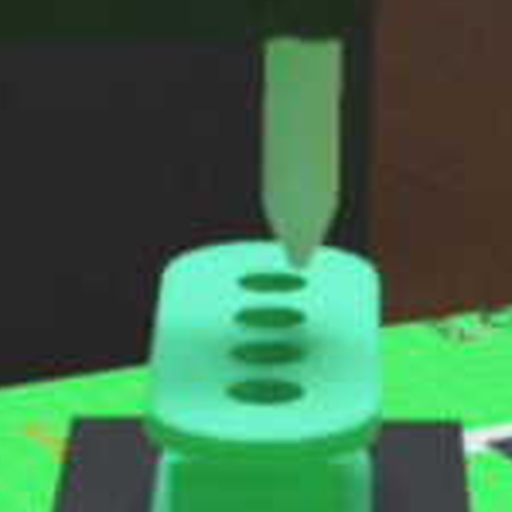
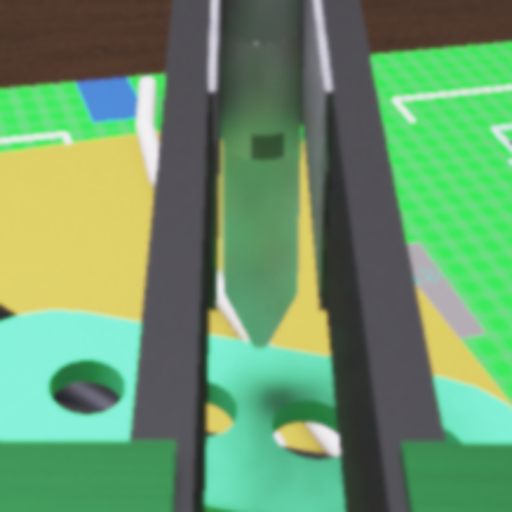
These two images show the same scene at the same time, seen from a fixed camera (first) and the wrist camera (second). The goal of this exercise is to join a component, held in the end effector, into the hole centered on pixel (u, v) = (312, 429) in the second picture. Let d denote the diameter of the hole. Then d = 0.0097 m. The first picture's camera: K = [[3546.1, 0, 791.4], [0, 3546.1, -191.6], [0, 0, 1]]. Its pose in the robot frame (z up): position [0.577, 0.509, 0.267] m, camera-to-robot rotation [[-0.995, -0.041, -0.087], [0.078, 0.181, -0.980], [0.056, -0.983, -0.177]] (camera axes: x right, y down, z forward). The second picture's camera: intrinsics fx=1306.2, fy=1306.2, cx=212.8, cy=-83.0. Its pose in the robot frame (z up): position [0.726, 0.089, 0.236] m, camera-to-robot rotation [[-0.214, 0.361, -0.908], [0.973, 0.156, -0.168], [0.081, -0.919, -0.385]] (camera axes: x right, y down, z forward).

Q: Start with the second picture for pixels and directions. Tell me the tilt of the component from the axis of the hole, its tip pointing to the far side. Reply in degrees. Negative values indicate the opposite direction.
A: 0.8
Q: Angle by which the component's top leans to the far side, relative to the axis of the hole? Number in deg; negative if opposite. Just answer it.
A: -0.8
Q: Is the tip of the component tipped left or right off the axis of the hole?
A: right
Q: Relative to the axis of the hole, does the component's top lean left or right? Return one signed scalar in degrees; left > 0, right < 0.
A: 5.1
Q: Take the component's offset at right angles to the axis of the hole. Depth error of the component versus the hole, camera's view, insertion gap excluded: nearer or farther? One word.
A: farther
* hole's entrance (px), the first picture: (267, 353)
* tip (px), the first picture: (299, 268)
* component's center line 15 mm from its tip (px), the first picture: (301, 151)
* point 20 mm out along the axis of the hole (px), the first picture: (272, 198)
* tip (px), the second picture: (260, 342)
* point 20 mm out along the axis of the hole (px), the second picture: (331, 296)
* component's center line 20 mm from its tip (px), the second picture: (261, 205)
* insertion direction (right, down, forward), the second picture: [-0.08, 0.92, 0.38]
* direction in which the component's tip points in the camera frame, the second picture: [0.01, 0.92, 0.39]
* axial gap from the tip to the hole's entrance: 8.6 mm
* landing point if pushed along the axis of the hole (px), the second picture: (253, 396)
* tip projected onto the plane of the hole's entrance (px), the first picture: (297, 333)
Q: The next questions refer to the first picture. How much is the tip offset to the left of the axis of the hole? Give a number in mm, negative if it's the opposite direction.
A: -3.6
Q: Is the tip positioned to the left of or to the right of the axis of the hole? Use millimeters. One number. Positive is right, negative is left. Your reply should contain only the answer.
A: 3.6
